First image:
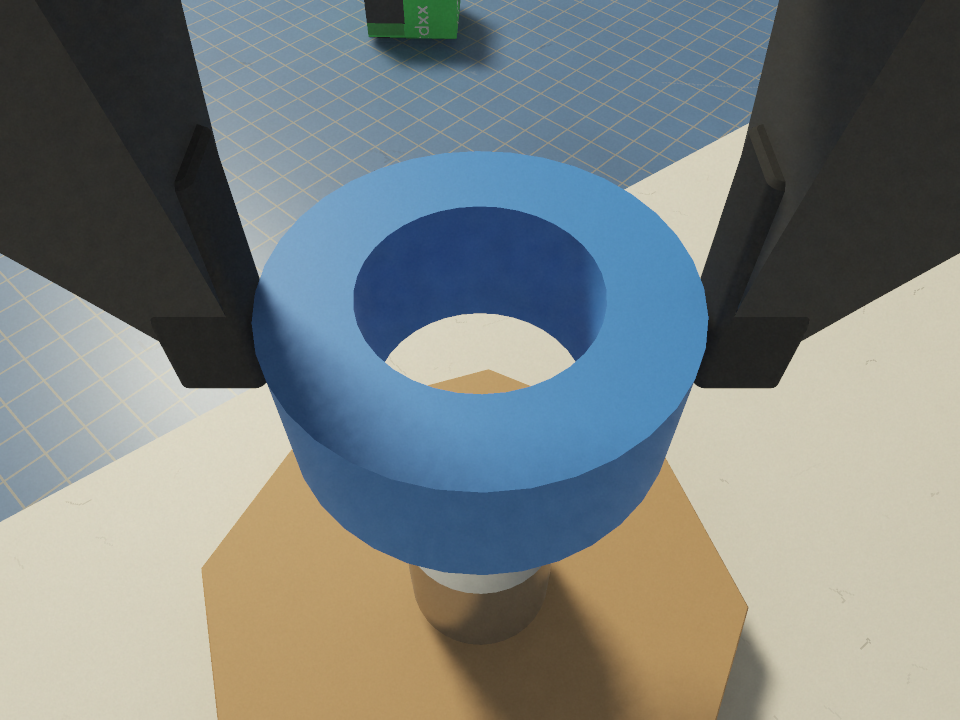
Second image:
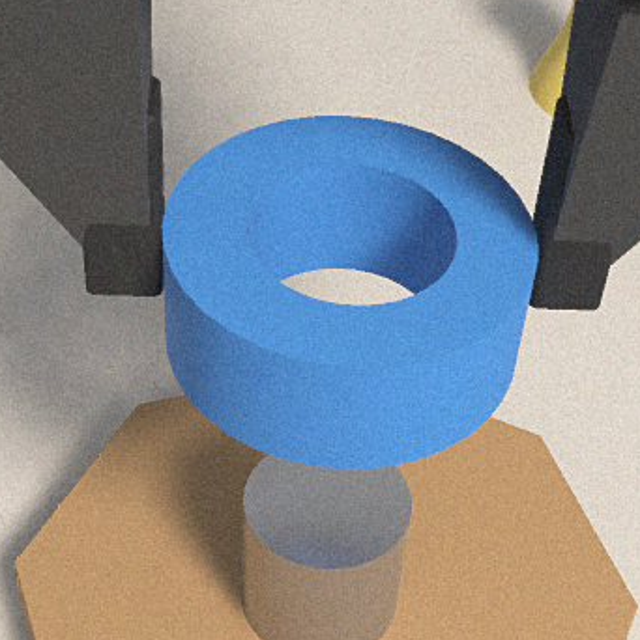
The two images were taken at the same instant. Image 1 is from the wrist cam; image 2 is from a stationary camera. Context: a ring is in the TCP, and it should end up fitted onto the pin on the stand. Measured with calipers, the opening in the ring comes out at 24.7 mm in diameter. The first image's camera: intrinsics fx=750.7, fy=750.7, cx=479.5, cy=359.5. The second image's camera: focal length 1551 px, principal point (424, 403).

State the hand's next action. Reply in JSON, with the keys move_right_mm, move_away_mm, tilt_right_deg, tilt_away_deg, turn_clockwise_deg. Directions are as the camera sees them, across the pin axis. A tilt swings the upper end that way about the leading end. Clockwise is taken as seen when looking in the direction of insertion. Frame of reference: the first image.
{"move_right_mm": 0.0, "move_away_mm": 0.4, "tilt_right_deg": 0, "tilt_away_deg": 0, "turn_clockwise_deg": 0}
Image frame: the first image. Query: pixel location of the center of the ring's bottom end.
(480, 393)
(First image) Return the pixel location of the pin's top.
(480, 516)
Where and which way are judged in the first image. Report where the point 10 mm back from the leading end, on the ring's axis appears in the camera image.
(480, 338)
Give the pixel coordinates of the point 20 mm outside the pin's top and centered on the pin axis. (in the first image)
(480, 447)
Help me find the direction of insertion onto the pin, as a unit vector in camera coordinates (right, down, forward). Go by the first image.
[0.00, 0.61, 0.79]
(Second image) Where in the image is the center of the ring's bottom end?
(342, 336)
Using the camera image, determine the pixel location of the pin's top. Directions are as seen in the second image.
(328, 500)
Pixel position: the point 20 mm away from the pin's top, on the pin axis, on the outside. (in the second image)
(336, 405)
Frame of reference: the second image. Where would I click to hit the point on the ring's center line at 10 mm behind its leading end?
(348, 277)
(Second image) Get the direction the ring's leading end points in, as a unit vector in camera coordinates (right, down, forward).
[-0.10, 0.67, 0.73]
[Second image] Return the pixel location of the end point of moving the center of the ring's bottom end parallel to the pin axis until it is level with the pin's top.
(328, 498)
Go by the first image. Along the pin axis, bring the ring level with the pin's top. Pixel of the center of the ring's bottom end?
(480, 518)
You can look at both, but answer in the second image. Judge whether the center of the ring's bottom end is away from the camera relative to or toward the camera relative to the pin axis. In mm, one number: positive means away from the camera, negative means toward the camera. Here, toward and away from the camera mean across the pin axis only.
0
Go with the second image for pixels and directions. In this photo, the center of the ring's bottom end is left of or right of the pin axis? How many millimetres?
0 mm
